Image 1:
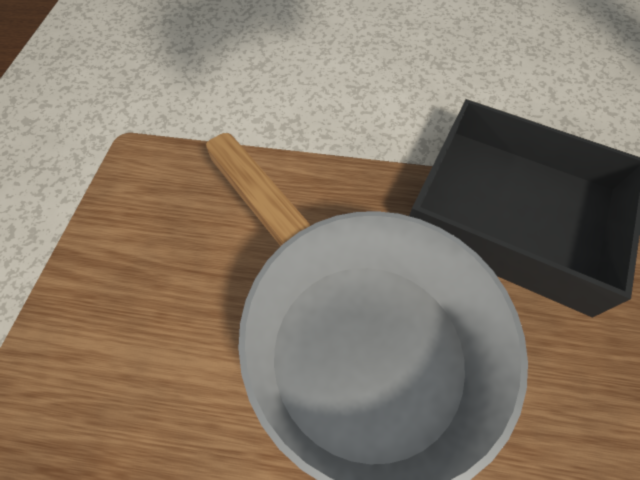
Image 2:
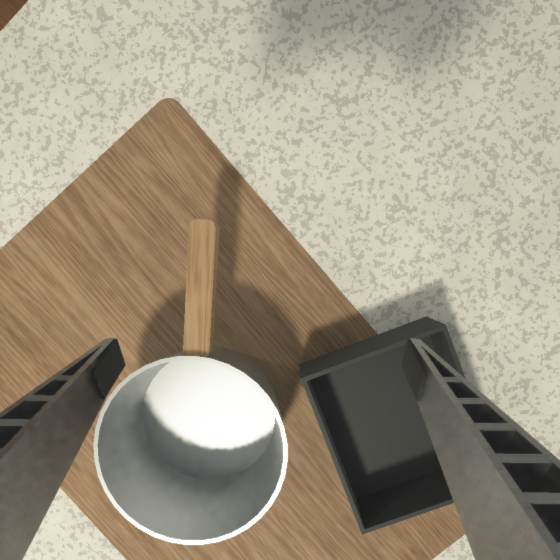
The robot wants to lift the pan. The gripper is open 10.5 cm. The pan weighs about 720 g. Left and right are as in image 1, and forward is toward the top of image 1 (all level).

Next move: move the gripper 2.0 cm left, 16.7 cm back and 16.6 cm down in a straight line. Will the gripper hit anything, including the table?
No
